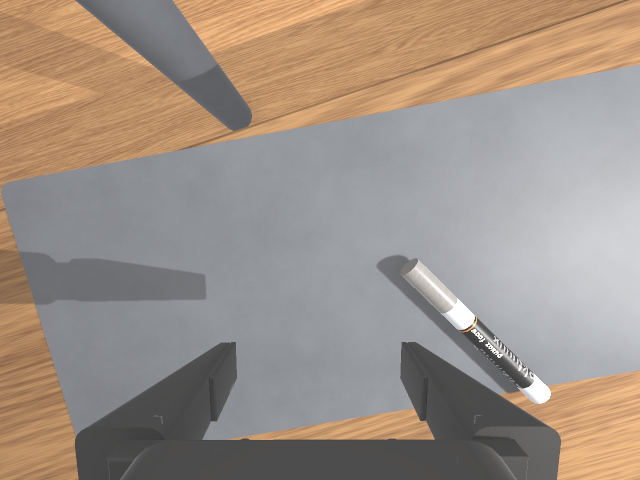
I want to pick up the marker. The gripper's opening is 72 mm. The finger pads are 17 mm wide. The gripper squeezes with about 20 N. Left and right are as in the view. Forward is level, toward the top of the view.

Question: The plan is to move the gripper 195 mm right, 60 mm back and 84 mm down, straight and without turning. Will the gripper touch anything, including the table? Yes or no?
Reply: Yes

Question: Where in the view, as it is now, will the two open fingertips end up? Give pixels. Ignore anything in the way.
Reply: (530, 375) and (625, 374)

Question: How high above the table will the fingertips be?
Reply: 5 mm
